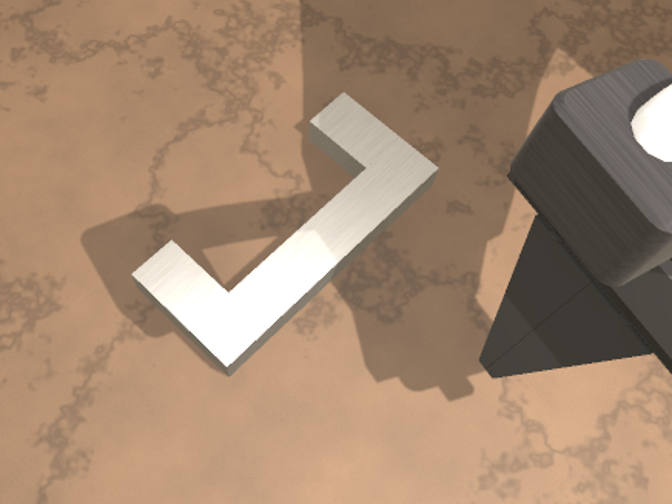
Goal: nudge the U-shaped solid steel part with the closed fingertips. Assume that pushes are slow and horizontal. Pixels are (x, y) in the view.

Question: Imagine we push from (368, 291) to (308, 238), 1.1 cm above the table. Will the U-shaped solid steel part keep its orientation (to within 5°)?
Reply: Yes.
